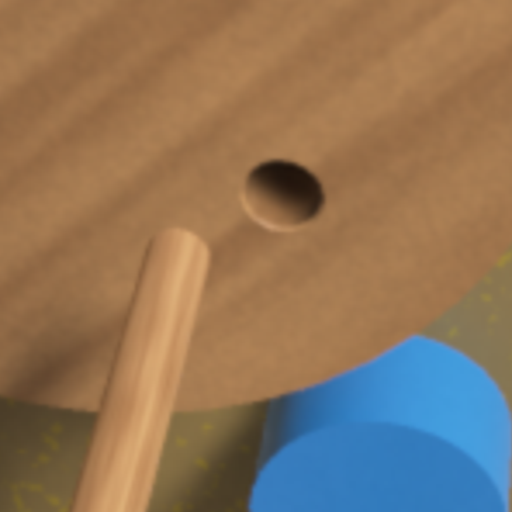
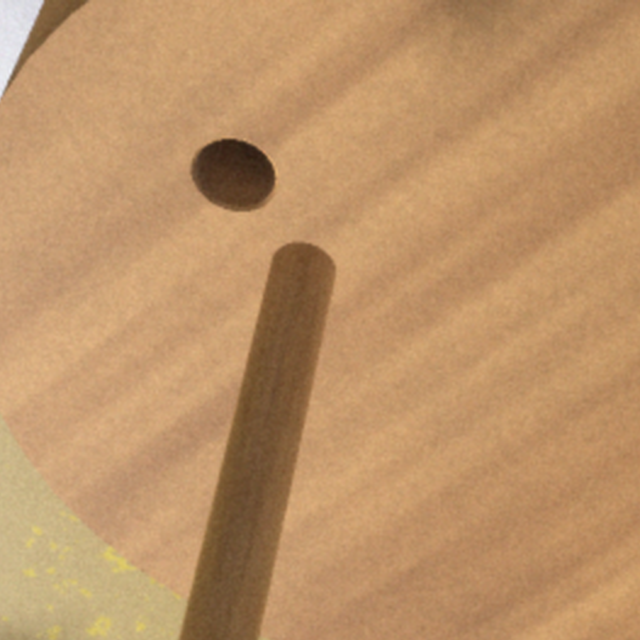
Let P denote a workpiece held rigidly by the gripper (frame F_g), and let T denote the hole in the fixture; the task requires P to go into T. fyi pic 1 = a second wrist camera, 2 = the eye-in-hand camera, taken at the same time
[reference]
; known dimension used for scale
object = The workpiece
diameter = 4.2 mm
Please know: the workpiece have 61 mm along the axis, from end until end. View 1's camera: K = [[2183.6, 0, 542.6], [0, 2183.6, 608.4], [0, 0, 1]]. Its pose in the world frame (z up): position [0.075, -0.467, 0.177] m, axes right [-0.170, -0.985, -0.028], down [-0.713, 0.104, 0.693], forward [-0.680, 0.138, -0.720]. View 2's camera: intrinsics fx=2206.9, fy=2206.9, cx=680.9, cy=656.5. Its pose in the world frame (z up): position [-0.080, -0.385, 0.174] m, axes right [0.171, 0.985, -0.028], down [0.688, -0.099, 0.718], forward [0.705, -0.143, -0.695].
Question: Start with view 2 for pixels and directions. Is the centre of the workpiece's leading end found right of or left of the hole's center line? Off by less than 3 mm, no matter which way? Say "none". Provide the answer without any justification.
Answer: Right
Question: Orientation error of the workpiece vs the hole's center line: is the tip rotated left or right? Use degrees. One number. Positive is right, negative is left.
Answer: -1
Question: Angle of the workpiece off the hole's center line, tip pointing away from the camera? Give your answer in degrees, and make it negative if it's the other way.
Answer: -1
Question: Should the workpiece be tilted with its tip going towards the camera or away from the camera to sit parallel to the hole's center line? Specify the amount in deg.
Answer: Away, 1°
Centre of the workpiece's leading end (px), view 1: [178, 255]
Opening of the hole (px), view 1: [282, 196]
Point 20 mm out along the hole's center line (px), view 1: [245, 376]
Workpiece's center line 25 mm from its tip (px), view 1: [110, 500]
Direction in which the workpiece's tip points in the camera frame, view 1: [0.03, -0.67, 0.74]
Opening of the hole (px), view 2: [235, 175]
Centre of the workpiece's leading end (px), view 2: [303, 268]
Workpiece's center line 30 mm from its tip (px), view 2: [226, 608]
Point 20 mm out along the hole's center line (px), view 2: [178, 364]
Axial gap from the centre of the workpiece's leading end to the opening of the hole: 8.8 mm
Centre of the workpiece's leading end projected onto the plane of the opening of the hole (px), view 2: [323, 190]
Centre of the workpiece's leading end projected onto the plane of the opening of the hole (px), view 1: [197, 181]
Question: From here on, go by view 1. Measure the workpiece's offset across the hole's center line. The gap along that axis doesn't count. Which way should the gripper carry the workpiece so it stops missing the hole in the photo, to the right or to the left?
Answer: It should carry it to the right.
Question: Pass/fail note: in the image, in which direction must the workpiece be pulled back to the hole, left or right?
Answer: Right
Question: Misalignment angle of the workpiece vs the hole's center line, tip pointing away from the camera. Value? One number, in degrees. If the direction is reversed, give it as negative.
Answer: 1
